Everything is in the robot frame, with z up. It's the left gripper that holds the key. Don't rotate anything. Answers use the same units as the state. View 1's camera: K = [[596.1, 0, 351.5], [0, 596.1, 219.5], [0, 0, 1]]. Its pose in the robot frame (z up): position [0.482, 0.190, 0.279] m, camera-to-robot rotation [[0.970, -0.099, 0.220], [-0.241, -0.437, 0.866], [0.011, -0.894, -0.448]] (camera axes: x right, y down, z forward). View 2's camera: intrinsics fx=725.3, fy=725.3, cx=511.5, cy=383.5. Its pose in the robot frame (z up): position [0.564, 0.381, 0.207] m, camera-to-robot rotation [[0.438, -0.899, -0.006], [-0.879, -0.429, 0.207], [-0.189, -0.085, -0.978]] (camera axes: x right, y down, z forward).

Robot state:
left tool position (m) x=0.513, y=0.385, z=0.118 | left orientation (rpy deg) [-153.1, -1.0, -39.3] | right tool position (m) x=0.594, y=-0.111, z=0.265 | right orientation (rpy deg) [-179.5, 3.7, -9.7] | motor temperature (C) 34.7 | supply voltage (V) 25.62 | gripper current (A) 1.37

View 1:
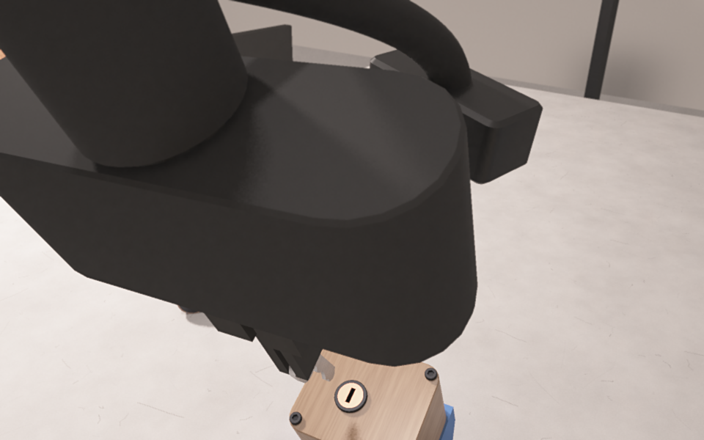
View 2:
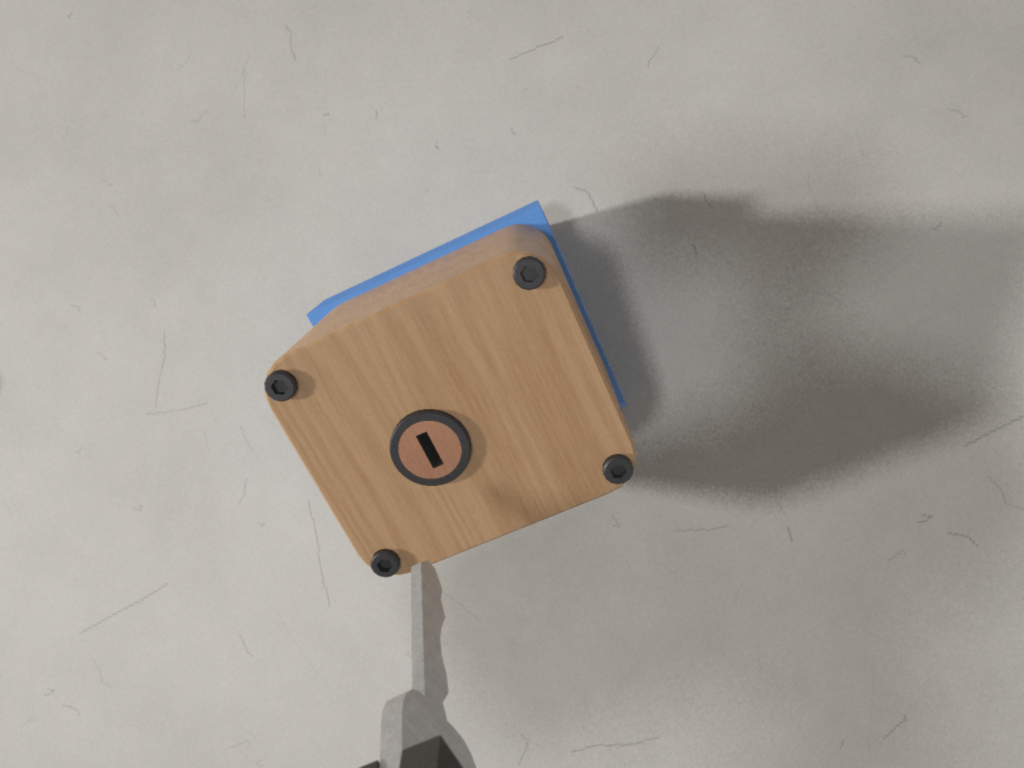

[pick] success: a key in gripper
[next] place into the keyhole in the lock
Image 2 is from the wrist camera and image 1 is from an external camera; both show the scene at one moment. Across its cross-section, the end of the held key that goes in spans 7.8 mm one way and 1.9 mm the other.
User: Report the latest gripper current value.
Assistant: 1.37 A
